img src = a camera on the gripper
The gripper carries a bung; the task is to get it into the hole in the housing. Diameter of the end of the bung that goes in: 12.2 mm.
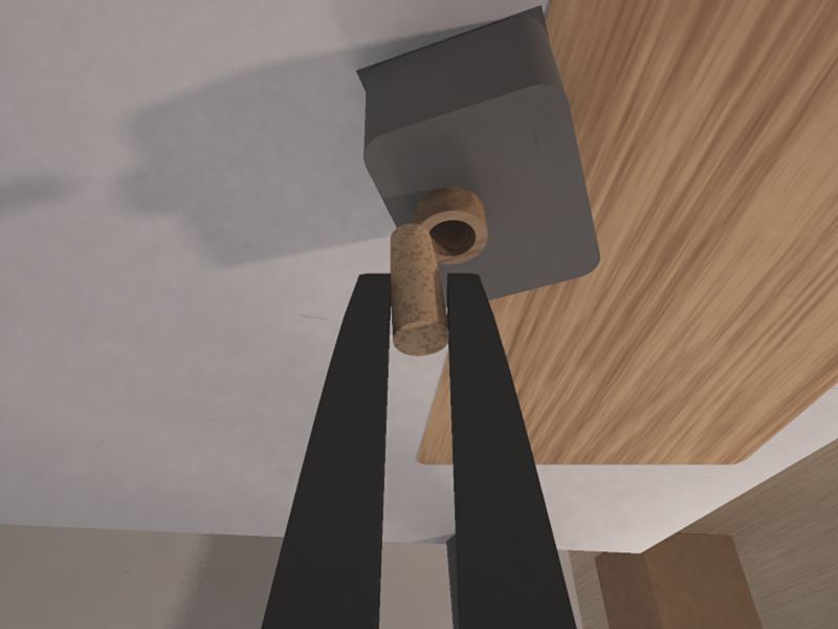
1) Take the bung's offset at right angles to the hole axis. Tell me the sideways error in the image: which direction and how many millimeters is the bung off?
Left, 10.7 mm
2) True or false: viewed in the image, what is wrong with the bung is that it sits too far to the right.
False
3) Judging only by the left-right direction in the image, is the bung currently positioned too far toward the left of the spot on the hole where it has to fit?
Yes
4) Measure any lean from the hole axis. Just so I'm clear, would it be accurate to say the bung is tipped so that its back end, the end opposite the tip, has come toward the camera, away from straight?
No
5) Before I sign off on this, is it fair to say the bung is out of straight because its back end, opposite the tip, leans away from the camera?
Yes
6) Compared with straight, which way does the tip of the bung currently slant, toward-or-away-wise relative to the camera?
Toward the camera
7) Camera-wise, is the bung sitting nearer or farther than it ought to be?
nearer
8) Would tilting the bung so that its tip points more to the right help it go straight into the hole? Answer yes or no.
yes
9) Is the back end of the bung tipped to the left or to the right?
right
